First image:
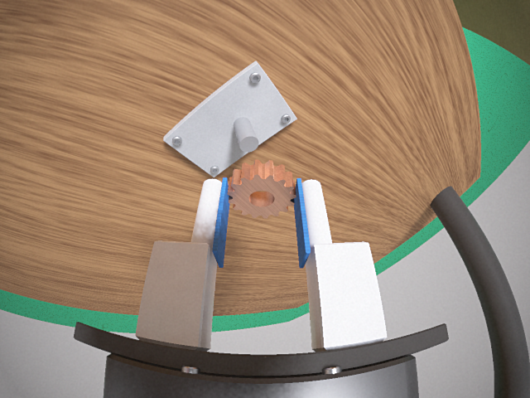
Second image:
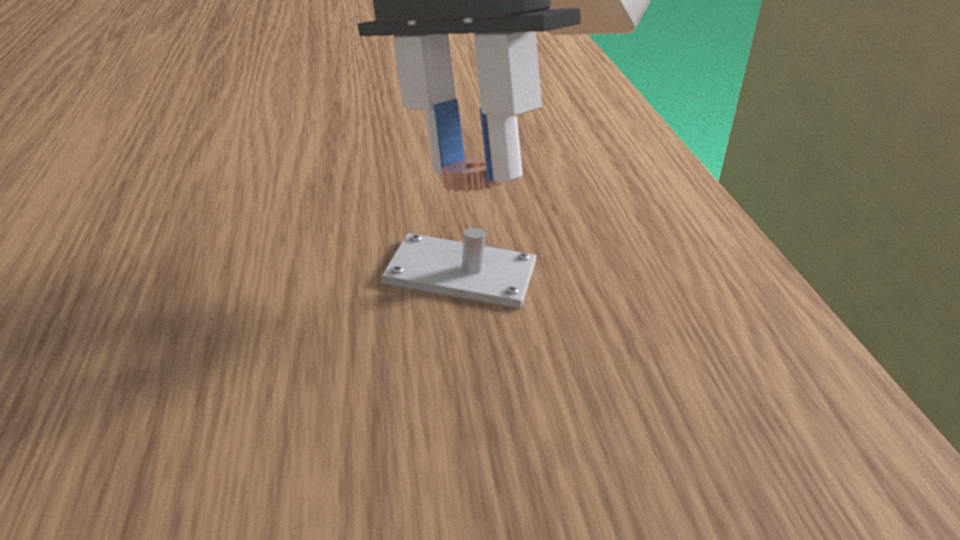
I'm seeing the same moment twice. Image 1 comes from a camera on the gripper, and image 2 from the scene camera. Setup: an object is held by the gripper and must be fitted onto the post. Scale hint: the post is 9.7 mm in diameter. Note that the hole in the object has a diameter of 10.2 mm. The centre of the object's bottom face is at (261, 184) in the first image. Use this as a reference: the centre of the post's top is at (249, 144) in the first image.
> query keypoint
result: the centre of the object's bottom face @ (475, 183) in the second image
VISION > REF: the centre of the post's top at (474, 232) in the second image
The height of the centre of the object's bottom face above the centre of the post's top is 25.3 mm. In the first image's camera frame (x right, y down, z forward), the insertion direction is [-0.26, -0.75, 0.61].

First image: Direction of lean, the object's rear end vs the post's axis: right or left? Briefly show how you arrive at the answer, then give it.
Leading end at (261, 184)
10 mm back along its center line: (261, 203)
If it were straight, that would be at (268, 202)
The difference has a component of 6.5 px left
At about 2.56 px/mm, that's 6.5 / 2.56 = 2.5 mm
Its rear end leans asin(2.5 / 10) = 14° that way, so its leading end points right
Final answer: left
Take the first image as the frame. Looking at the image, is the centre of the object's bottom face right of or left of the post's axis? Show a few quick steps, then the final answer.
Leading end at (261, 184), post at (249, 144)
Gap along the axis ≈ 25.3 mm
Pushed straight on, it lands at (248, 148)
Its miss has a component of 1.6 px left
Scale that way ≈ 2.03 px/mm
Offset = 1.6 / 2.03 = 0.8 mm
Final answer: left
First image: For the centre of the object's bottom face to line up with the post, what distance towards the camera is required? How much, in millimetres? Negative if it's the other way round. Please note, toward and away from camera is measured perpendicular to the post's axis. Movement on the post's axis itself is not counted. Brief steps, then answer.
The first image: leading end at (261, 184), post at (249, 144)
The second image: leading end at (475, 183), post at (474, 232)
Let g be the gap along the axis, d the offset away from the first image's camera, and s the offset to the right in the first image
s ≈ -0.8 mm
In the first image it looks 17.3 mm out along the axis: 0.62 g + 0.79 d = 17.3
In the second image it looks 21.7 mm out along the axis: 0.88 g - 0.41 d - 0.23 s = 21.7
Solving: g = 25.4 mm, d = 2.0 mm
Final answer: 2.0
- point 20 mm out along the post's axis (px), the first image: (259, 171)
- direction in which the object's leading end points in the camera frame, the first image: [0.00, -0.78, 0.63]
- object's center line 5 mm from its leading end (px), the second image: (474, 172)
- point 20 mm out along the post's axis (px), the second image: (478, 193)
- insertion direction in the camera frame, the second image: [-0.07, 0.86, 0.50]
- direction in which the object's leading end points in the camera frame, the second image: [0.11, 0.94, 0.33]
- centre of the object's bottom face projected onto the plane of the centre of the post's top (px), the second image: (470, 234)
